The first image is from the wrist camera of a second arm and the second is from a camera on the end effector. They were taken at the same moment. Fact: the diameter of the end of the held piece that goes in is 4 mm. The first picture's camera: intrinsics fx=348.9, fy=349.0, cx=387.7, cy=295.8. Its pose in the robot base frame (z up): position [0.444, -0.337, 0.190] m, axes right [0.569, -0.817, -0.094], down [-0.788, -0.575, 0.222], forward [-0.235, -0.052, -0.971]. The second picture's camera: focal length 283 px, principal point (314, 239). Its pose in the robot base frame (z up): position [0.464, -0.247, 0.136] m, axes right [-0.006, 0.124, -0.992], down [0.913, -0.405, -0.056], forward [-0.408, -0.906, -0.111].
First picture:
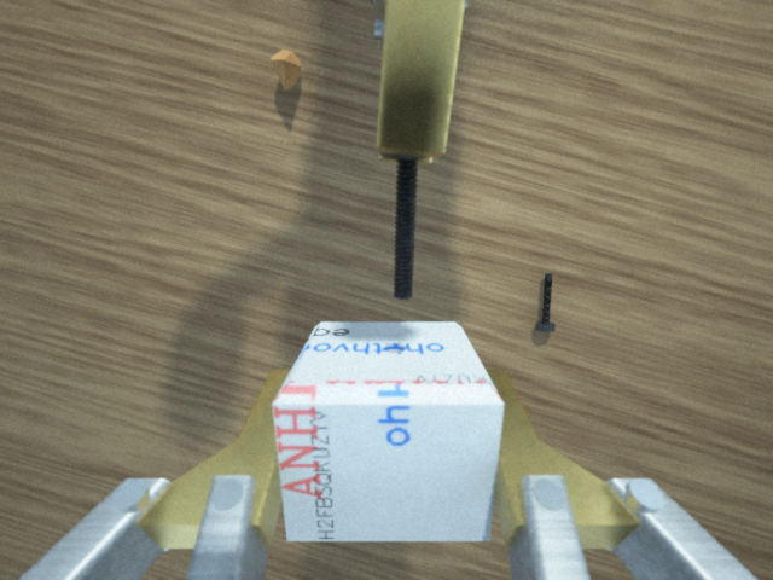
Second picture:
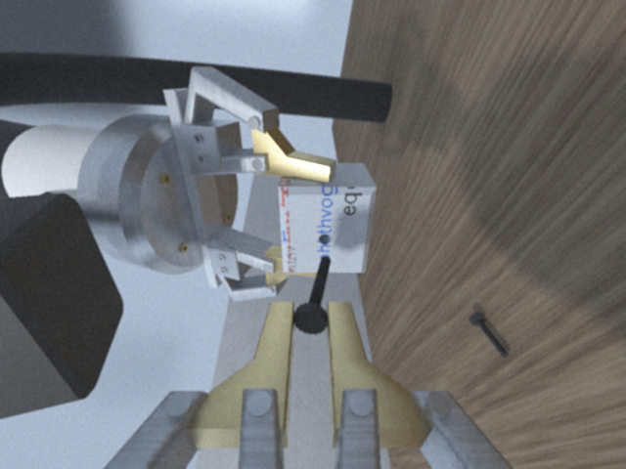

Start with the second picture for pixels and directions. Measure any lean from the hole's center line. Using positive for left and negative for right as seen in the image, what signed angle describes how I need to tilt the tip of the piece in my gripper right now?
11°

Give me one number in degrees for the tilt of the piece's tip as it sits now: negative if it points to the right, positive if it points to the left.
-11°

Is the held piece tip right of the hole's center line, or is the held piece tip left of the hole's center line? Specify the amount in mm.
0 mm

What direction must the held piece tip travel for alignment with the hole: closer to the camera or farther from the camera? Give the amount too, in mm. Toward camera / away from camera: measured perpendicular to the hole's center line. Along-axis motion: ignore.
2 mm closer

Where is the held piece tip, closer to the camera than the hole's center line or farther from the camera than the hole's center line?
farther
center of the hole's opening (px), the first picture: (394, 348)
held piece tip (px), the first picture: (402, 295)
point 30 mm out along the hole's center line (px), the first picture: (395, 205)
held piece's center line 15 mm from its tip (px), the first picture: (405, 224)
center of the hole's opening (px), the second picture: (324, 239)
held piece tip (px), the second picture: (325, 260)
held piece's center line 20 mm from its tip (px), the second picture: (316, 297)
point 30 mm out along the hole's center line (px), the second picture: (328, 289)
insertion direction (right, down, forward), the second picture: [-0.01, -0.52, 0.86]
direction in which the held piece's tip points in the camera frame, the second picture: [0.18, -0.52, 0.84]
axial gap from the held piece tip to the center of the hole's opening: 12 mm
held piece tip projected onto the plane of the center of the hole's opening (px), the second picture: (324, 243)
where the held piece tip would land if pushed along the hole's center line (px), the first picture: (402, 348)
